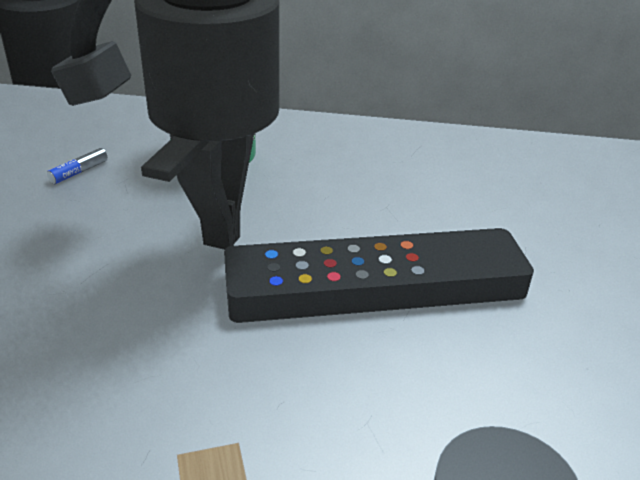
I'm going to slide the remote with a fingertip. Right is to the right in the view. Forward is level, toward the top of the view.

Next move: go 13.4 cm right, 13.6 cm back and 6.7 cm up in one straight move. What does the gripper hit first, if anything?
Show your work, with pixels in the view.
Path of the gripper's tip: [222, 240] to [511, 316]
Height above the table: 0.7 cm to 7.5 cm
After 1.0 cm, a finger hits the remote at [238, 245].
Answer: The remote
